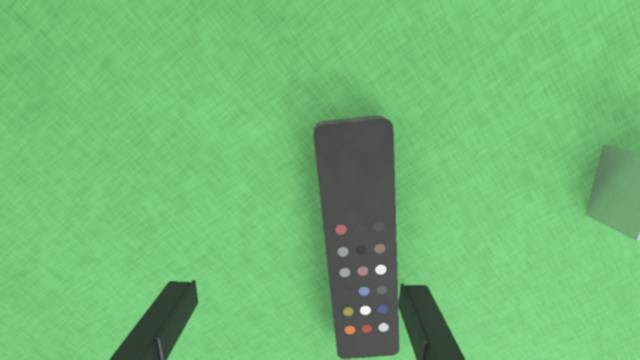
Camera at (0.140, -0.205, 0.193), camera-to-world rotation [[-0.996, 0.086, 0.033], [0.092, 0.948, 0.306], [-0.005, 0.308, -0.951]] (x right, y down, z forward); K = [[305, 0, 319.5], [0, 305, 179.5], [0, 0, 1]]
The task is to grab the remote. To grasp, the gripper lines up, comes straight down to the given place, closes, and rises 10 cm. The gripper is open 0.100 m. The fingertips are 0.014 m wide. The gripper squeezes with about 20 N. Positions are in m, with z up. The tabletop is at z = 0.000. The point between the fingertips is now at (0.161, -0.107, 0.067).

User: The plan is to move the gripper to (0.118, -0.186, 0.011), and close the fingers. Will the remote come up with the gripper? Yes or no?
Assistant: No

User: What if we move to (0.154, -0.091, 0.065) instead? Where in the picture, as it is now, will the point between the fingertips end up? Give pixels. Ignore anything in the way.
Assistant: (315, 315)

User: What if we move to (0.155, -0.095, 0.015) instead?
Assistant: (314, 256)

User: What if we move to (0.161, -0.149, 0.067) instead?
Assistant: (287, 216)

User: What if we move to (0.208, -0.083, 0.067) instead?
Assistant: (214, 337)

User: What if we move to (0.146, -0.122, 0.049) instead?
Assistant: (325, 244)

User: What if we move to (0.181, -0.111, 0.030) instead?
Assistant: (268, 250)

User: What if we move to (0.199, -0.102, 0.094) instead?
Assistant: (204, 351)

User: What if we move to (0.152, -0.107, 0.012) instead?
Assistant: (317, 237)
